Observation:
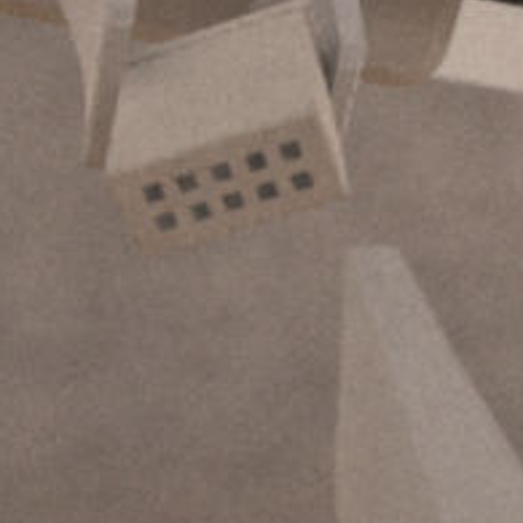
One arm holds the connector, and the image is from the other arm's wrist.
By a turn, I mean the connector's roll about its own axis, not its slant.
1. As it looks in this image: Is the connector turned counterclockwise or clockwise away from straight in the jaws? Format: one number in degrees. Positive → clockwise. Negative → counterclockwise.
-31
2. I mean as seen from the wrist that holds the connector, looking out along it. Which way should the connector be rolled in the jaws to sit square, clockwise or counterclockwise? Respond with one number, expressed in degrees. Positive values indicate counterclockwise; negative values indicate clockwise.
31
